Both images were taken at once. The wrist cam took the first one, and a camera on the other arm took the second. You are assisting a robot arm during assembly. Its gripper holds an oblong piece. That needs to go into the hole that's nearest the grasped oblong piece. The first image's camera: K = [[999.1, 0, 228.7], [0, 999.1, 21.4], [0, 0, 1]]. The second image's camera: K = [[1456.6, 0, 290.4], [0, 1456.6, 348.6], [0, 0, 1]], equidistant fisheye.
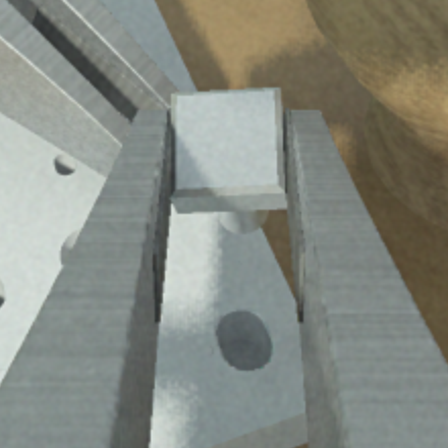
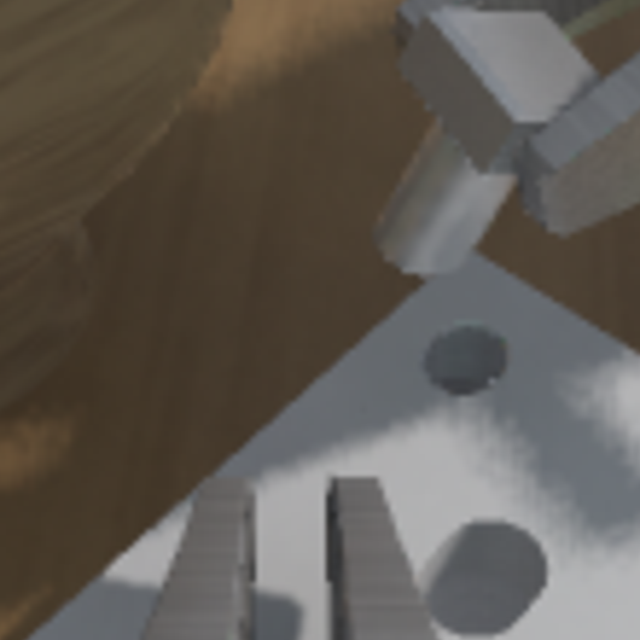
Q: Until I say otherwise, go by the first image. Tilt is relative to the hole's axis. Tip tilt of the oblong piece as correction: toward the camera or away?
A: As correction, the tip should be tilted 18° toward the camera.
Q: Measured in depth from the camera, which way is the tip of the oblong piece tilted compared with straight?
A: Away from the camera
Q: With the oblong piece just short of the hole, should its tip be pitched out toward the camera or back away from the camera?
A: Out toward the camera
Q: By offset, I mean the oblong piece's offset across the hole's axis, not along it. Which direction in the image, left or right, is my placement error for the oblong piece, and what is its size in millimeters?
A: Left, 0.6 mm
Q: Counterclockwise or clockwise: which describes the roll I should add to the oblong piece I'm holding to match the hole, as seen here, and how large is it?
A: Counterclockwise, 20°.
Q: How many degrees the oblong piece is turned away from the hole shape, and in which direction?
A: 20° clockwise
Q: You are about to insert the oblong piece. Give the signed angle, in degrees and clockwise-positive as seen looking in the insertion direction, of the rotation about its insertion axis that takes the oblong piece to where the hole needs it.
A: -20°
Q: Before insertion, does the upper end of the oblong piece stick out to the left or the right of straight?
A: left
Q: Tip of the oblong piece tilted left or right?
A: Right
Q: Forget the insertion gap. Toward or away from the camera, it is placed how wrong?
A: Too far away from the camera
